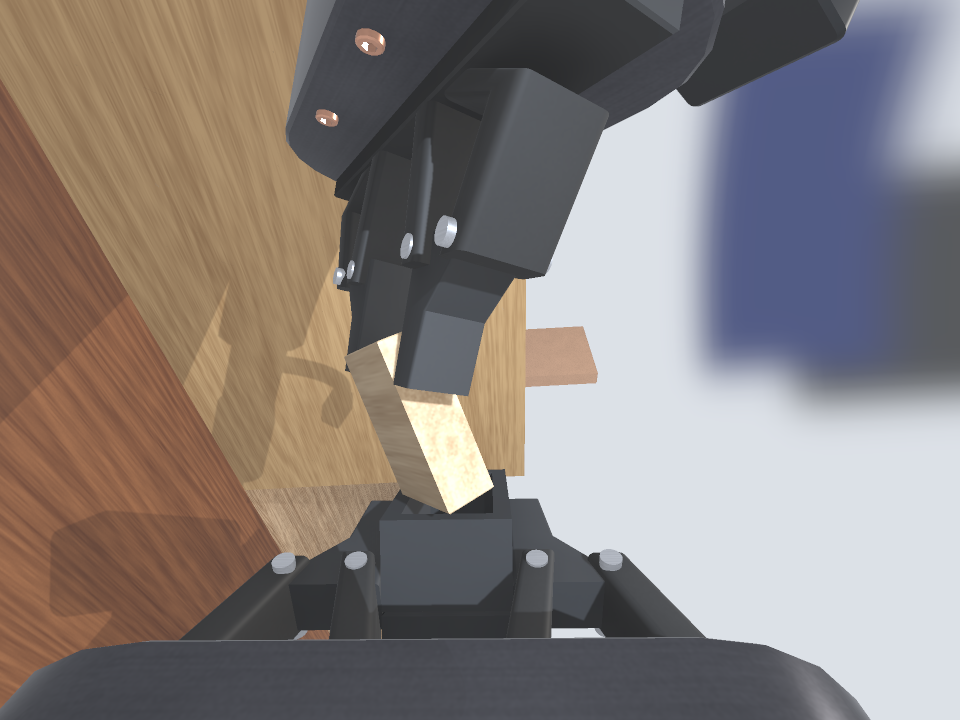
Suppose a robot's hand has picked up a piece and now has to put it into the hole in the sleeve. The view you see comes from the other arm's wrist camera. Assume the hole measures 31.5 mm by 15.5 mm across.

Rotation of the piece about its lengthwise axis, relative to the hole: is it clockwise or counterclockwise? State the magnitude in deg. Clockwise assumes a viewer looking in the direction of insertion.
Counterclockwise, 30°

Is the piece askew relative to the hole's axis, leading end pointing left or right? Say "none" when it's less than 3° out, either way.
Right

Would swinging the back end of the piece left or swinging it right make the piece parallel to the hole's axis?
Right

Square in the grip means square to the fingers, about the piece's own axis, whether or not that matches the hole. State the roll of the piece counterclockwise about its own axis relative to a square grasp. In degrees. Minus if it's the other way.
2

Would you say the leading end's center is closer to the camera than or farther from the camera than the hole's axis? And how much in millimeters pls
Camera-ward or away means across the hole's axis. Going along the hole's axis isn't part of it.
Closer, 13 mm

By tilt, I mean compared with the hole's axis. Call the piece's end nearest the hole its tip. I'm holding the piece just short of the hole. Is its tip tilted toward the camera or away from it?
Away from the camera.

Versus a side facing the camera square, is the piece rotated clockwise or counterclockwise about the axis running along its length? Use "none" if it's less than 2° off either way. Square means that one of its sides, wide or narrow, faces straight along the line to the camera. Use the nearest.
Counterclockwise

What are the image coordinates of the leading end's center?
(444, 491)

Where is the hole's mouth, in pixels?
(453, 490)

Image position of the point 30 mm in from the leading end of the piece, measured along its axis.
(392, 366)

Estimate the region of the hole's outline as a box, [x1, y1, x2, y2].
[411, 474, 485, 511]

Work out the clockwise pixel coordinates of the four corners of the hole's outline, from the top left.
(429, 475), (485, 474), (483, 510), (411, 511)

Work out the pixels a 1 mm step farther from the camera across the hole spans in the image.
1.1

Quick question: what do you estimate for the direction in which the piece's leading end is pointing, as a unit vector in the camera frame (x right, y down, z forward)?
[0.37, 0.92, 0.09]

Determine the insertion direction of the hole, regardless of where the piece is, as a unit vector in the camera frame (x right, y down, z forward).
[0.02, 1.00, 0.01]

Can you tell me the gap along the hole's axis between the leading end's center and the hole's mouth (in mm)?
3 mm

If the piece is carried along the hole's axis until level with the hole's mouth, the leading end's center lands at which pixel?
(445, 506)
